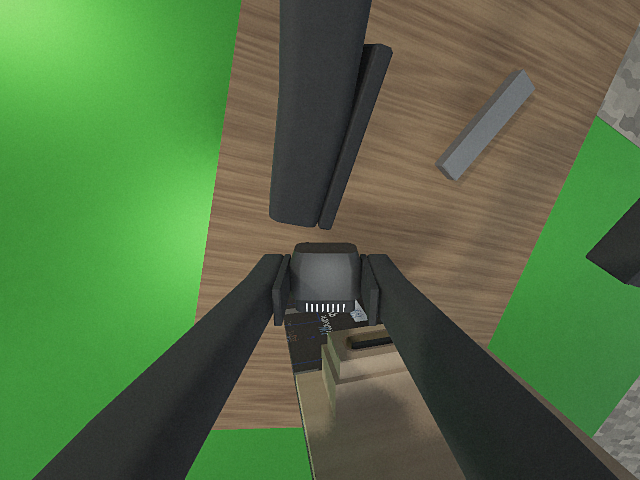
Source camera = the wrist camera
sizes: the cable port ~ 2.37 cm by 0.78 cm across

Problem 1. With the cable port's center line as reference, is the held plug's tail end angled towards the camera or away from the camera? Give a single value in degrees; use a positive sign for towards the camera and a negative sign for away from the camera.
2
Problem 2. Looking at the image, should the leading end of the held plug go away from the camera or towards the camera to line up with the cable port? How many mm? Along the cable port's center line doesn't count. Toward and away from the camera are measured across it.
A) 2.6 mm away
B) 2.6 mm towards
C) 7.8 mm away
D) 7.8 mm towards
B
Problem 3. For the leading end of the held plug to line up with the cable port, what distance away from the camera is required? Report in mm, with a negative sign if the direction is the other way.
-2.6
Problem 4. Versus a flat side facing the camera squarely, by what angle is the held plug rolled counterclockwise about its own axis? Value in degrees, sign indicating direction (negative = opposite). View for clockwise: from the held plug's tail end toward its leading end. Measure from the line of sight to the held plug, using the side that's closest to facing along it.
0
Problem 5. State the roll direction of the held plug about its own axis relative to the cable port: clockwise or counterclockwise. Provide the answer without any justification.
Clockwise
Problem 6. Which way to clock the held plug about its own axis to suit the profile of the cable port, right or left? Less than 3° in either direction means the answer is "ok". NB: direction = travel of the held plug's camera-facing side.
Right
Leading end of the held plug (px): (325, 307)
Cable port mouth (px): (375, 339)
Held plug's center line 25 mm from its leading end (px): (325, 248)
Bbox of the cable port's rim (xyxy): [345, 329, 404, 349]
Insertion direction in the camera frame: [0.00, 0.94, 0.33]
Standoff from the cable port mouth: 11.3 mm
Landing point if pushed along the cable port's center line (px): (325, 331)
